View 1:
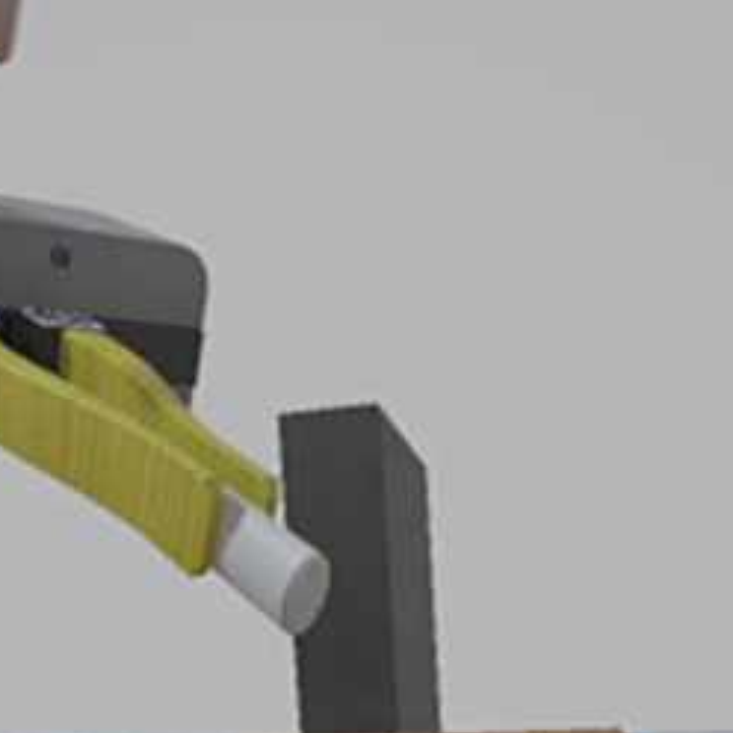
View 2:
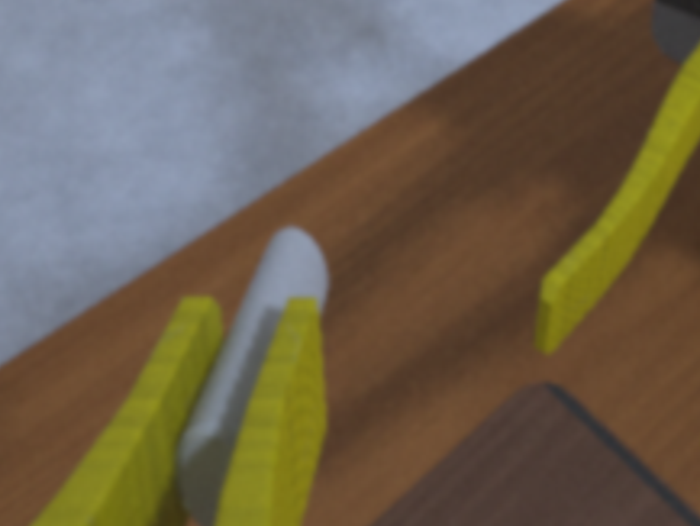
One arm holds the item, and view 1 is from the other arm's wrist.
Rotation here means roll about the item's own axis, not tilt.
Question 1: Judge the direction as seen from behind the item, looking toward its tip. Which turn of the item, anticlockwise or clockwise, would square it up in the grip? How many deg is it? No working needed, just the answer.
Clockwise, 4°
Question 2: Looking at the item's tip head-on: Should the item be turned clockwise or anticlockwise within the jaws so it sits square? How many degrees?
Anticlockwise, 4°
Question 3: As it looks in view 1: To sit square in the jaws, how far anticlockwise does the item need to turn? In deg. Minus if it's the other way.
4
